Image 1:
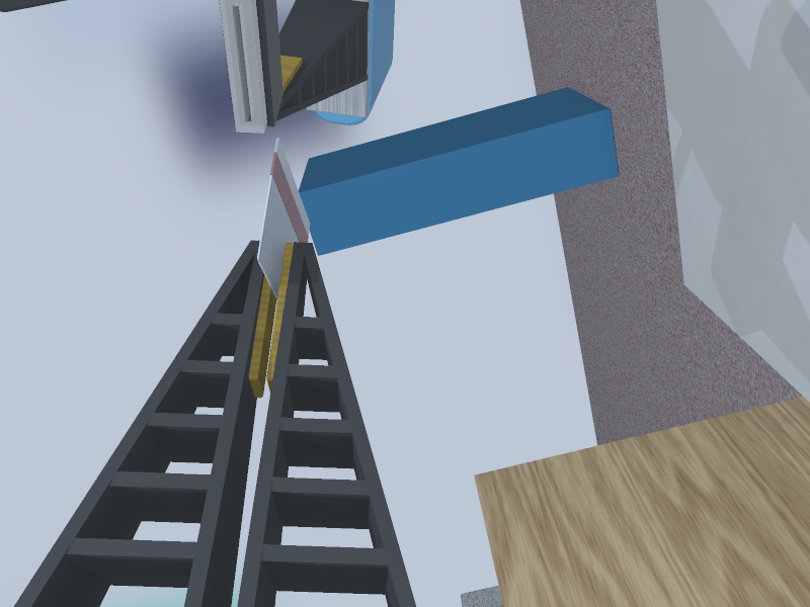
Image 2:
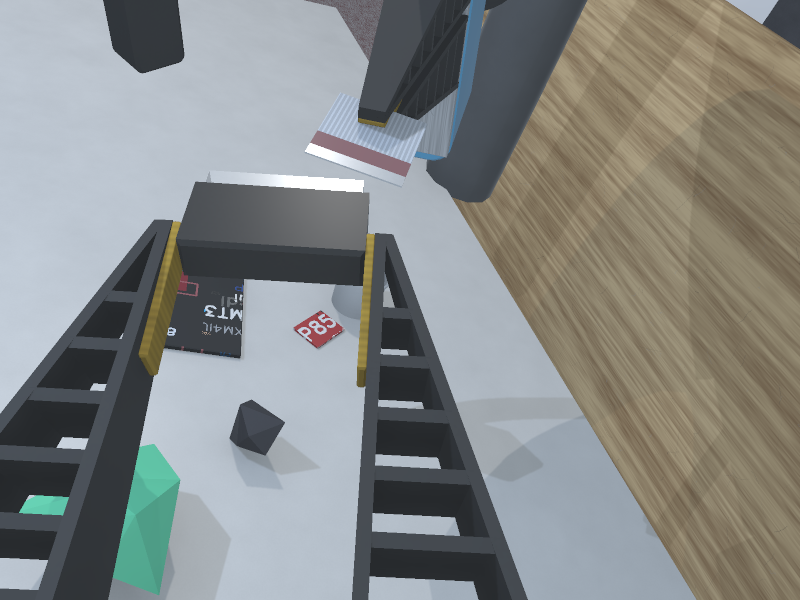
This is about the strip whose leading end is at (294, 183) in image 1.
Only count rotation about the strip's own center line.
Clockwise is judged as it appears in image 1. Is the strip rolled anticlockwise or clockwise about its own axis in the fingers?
Anticlockwise
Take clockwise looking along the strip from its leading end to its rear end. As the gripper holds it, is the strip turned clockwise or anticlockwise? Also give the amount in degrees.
10° clockwise
